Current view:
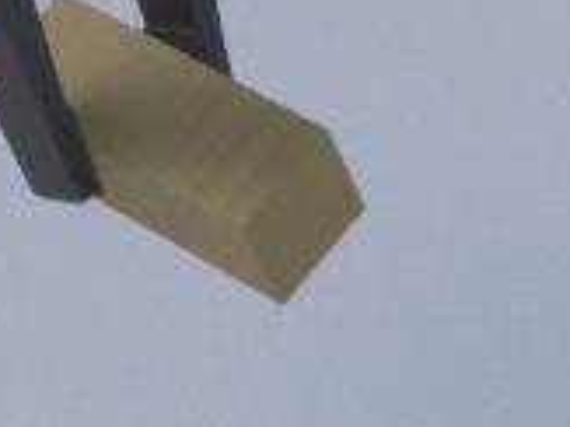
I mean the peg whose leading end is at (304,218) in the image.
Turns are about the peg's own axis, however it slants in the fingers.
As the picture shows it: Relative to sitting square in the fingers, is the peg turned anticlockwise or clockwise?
Anticlockwise

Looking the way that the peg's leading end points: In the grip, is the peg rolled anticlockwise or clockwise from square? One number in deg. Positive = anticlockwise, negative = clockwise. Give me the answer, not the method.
-21

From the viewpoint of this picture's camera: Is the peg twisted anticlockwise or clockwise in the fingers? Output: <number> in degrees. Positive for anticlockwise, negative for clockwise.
+21
